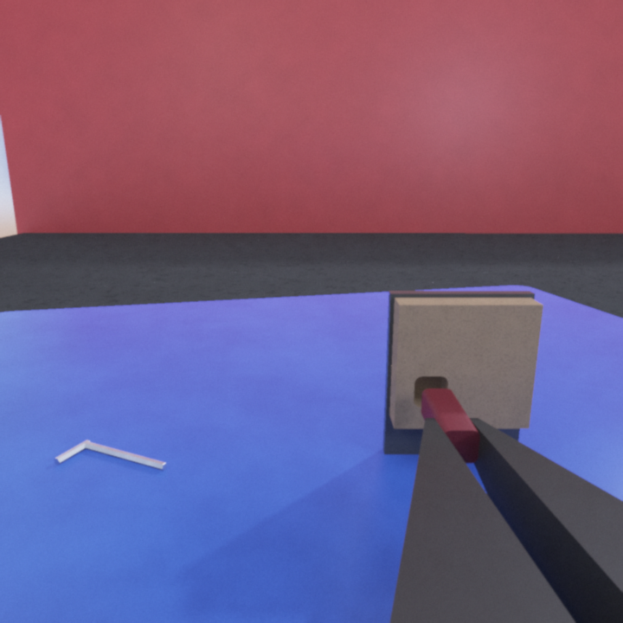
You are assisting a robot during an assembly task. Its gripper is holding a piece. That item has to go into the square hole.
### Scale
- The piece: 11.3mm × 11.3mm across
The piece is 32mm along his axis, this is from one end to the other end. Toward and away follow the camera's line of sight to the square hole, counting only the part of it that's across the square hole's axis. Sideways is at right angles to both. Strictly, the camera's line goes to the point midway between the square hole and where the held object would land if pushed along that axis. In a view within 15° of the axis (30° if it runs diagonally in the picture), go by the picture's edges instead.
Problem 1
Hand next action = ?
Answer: It's lined up and straight, so slide it straight in.

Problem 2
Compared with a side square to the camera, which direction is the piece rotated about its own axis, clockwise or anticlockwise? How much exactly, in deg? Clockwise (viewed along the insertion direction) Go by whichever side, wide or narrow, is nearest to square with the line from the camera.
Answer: clockwise, 29°
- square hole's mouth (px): (430, 392)
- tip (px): (436, 402)
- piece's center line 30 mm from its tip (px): (458, 443)
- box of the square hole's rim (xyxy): [413, 376, 448, 407]
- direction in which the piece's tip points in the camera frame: [0.00, -0.26, 0.97]

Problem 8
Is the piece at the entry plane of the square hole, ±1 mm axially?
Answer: no
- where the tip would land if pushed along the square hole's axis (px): (430, 391)
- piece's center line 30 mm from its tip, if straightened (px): (458, 443)
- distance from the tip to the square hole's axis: 0.1 mm
